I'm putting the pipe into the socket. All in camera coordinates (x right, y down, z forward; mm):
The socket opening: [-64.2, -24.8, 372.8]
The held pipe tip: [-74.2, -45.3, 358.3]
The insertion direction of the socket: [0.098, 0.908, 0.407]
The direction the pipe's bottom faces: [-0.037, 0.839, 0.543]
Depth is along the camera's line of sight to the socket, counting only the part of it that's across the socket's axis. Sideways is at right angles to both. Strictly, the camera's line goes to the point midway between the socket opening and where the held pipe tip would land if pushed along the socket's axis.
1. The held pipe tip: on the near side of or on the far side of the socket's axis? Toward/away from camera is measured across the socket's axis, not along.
Near side

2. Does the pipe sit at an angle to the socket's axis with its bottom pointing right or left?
Left

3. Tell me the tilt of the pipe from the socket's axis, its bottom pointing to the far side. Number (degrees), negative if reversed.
10

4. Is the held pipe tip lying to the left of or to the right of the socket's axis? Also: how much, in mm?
8.4 mm left
